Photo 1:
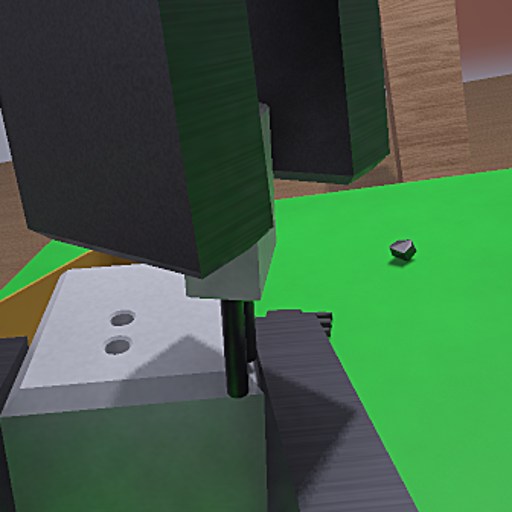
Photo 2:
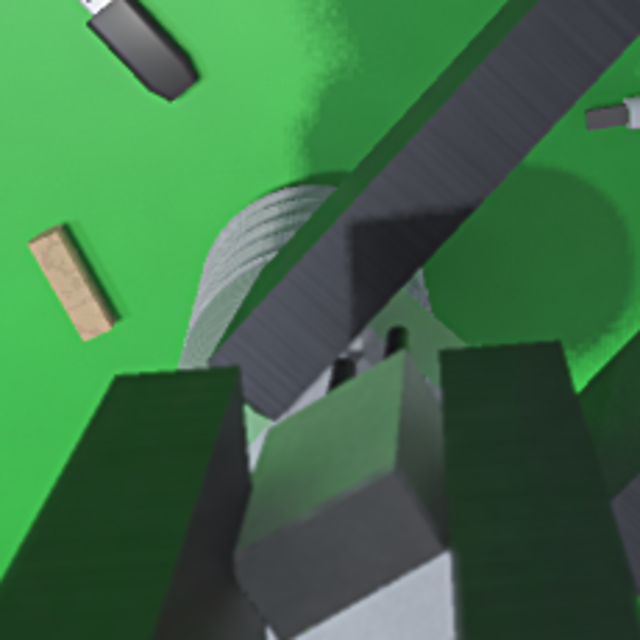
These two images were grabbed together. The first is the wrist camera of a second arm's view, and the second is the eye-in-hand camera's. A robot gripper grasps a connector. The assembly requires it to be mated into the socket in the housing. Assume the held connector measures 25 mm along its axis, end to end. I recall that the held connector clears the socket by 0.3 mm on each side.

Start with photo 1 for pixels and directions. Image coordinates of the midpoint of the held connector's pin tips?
[242, 372]

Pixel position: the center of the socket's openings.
[119, 330]

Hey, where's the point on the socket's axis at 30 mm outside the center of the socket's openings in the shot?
[90, 53]

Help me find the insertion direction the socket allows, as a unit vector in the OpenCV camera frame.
[0.05, 0.97, 0.25]

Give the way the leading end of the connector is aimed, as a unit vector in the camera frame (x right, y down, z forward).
[0.07, 0.97, 0.22]

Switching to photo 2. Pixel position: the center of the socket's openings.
[412, 531]

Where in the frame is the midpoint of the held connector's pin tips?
[371, 353]

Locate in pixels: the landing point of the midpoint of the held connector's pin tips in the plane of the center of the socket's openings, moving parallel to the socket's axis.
[371, 351]

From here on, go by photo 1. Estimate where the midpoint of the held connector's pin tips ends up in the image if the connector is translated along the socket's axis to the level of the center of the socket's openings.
[242, 375]

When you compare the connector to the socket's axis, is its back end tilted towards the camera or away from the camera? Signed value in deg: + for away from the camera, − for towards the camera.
+1.8

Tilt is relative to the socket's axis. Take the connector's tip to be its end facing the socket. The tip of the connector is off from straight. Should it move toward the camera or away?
away

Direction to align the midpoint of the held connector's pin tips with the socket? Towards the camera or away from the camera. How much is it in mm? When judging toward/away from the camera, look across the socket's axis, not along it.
9.5 mm away

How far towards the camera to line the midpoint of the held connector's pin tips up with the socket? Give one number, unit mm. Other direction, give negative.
-9.5

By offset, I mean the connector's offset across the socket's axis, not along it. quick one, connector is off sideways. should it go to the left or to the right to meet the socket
to the left

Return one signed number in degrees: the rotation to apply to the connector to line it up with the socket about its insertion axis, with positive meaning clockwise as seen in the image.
-16.9

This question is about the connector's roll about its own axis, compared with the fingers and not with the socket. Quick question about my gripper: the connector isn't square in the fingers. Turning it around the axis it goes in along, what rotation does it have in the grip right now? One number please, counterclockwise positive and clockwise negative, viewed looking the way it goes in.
27.6°

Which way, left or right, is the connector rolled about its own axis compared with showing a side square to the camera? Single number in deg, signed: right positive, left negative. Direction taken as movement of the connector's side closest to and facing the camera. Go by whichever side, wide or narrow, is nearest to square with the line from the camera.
-12.2
